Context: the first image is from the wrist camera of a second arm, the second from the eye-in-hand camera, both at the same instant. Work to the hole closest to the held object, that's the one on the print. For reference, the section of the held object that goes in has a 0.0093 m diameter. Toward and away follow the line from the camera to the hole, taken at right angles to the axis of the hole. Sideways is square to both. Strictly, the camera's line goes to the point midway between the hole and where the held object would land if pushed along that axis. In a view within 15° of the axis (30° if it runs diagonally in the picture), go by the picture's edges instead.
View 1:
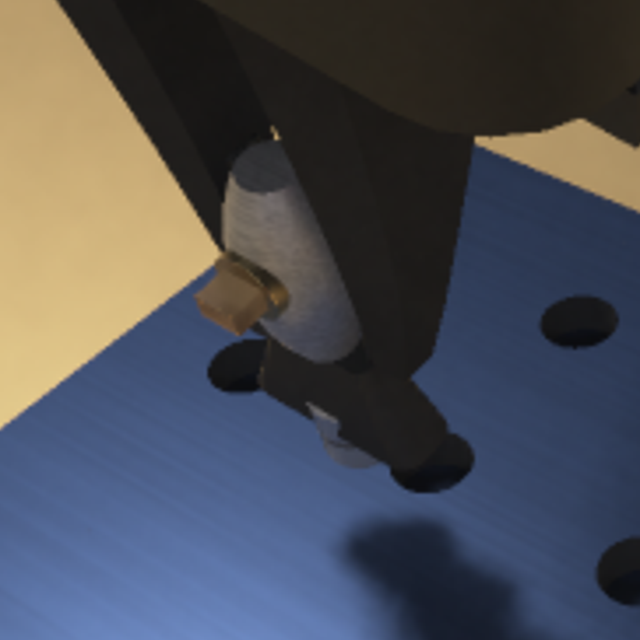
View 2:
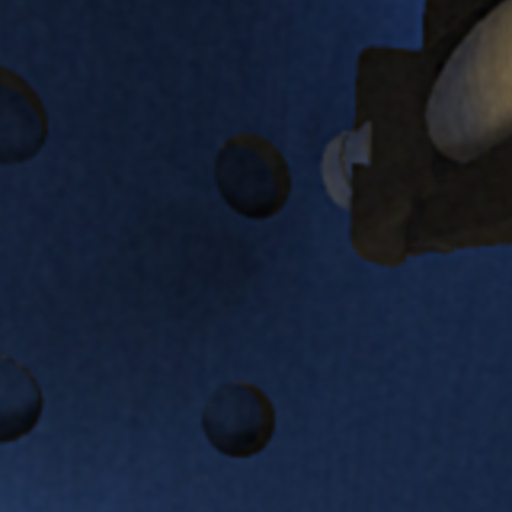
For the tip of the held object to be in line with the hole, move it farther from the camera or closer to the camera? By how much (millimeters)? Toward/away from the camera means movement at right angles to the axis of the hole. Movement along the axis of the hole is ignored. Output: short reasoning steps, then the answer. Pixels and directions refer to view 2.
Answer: View 2: tip at [352, 175], hole at [253, 176]
View 1: tip at [364, 437], hole at [431, 461]
Let g be the gap along the axis, d the offset away from view 2's camera, and s the offset downward in view 2
s ≈ 5.9 mm
In view 2 it looks 10.5 mm out along the axis: 0.38 g + 0.92 d - 0.06 s = 10.5
In view 1 it looks 4.5 mm out along the axis: 0.69 g - 0.71 d + 0.14 s = 4.5
Solving: g = 12.3 mm, d = 6.7 mm
Answer: 6.7 mm closer

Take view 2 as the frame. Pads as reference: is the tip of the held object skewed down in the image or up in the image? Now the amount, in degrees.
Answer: 5° up

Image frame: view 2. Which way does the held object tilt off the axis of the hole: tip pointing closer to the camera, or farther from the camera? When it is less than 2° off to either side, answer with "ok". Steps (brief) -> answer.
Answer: If it were straight, the held object would be seen about 28° from end-on
It's seen about 37° from end-on
Its back end leans 37 - 28 = 9° farther from the camera, so its tip points closer to the camera
Answer: Closer
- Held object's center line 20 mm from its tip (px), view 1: [327, 333]
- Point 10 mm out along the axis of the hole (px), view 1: [419, 406]
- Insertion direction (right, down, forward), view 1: [0.04, 0.72, 0.69]
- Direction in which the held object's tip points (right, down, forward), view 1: [0.04, 0.60, 0.80]
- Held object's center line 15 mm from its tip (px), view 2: [425, 137]
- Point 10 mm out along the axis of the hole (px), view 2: [279, 158]
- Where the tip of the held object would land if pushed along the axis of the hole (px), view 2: [315, 195]
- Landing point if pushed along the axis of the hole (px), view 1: [381, 505]
